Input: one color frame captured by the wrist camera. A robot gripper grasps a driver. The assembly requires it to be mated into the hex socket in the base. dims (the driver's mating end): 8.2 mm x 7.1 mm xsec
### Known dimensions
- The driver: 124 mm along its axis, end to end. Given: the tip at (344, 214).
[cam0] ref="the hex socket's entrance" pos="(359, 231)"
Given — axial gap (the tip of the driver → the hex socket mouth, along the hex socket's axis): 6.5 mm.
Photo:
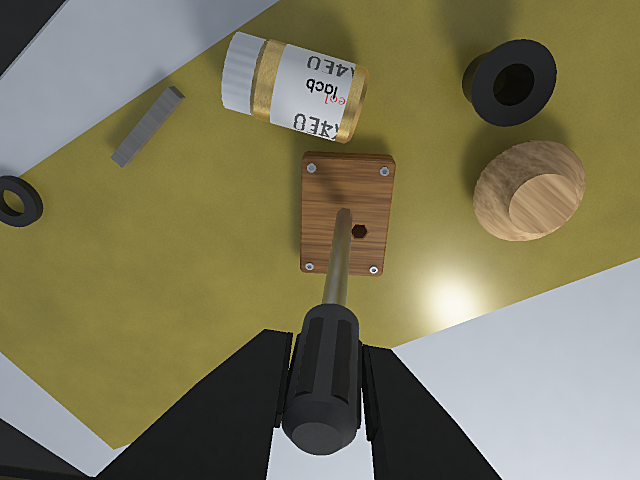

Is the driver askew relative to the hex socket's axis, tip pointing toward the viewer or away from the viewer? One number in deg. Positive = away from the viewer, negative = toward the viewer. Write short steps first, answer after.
If it were straight, the driver would be seen about 23° from end-on
It's seen about 24° from end-on
Its back end leans 24 - 23 = 1° away from the viewer, so its tip points toward the viewer
=> -1
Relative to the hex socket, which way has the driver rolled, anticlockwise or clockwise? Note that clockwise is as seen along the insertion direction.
clockwise
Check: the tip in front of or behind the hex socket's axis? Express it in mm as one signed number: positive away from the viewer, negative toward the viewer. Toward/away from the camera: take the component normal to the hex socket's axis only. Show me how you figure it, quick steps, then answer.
Tip at (344, 214), hex socket at (359, 231)
Gap along the axis ≈ 6.5 mm
Pushed straight in, it lands at (344, 209)
Its miss has a component of 23.2 px toward the viewer
Scale that way ≈ 1.72 px/mm
Offset = 23.2 / 1.72 = 13.5 mm
=> -13.5
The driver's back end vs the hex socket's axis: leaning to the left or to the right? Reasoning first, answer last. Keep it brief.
Tip at (344, 214)
50 mm back along its center line: (338, 265)
If it were straight, that would be at (345, 263)
The difference has a component of 7.3 px to the left
At about 2.56 px/mm, that's 7.3 / 2.56 = 2.9 mm
Its back end leans asin(2.9 / 50) = 3° that way, so its tip points to the right
=> left
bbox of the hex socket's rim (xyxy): [351, 225, 367, 238]
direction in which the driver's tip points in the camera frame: [0.11, -0.46, 0.88]
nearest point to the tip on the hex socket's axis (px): (359, 237)
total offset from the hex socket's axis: 15.1 mm
